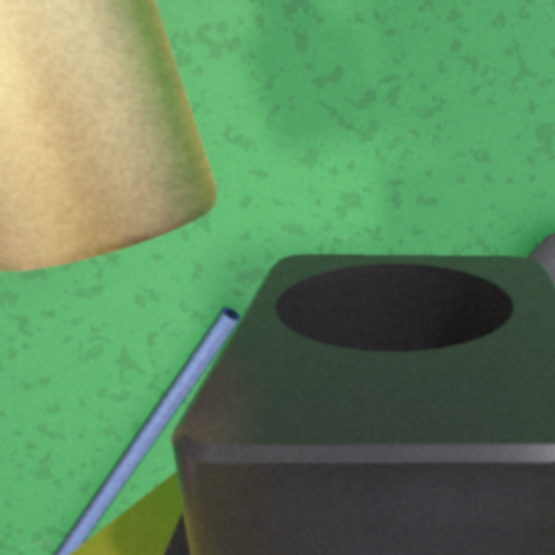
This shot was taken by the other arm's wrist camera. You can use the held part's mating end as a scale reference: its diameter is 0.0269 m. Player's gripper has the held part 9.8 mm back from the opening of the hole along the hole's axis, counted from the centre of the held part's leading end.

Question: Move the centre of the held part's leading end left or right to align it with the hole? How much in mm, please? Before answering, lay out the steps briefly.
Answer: Leading end at (107, 229), hole at (395, 300)
Gap along the axis ≈ 9.8 mm
Pushed straight in, it lands at (121, 306)
Its miss has a component of 273.2 px left
Scale that way ≈ 8.1 px/mm
Offset = 273.2 / 8.1 = 33.7 mm
Answer: right, 33.7 mm
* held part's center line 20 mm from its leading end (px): (34, 50)
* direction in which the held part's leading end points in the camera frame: [0.18, 0.89, 0.42]
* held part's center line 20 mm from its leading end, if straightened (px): (74, 47)
